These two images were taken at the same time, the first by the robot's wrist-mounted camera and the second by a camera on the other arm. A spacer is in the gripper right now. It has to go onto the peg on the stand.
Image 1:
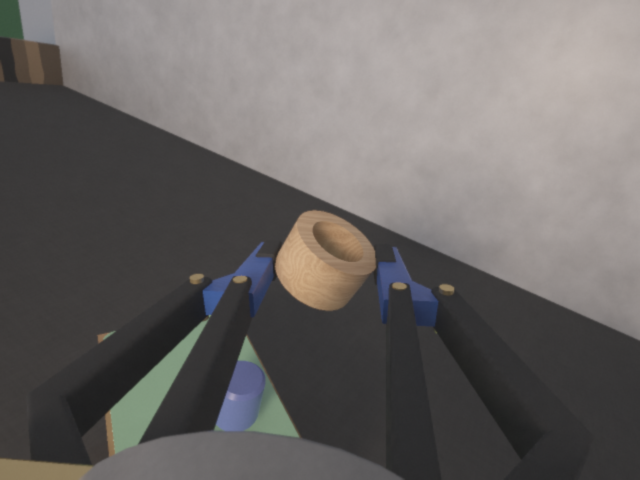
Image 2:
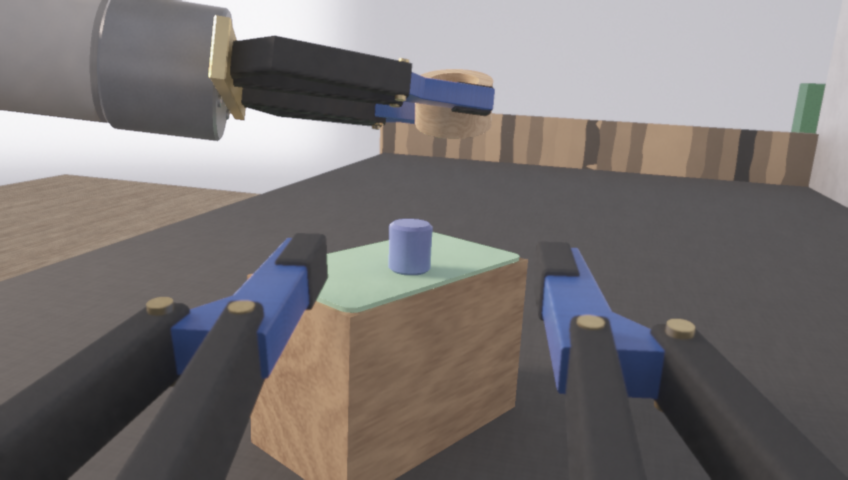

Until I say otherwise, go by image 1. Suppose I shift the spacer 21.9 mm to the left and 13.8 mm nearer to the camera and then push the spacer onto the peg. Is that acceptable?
Not yet. Tilt the spacer's rear end 15 degrees to the left and 8 degrees further from the camera, pivoting on its lower end. Then make that move, and slide it straight on.
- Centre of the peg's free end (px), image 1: (241, 376)
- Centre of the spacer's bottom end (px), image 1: (313, 276)
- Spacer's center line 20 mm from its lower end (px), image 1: (336, 244)
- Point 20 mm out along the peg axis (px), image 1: (247, 346)
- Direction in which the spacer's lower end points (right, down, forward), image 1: [-0.47, 0.71, 0.53]
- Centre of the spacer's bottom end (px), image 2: (453, 124)
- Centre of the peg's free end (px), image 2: (411, 223)
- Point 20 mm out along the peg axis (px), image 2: (412, 186)
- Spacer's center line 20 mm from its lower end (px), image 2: (453, 84)
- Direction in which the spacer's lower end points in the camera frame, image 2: [0.02, 0.86, 0.51]
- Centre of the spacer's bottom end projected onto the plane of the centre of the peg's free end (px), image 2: (447, 232)
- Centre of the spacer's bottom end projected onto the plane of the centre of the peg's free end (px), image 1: (290, 363)
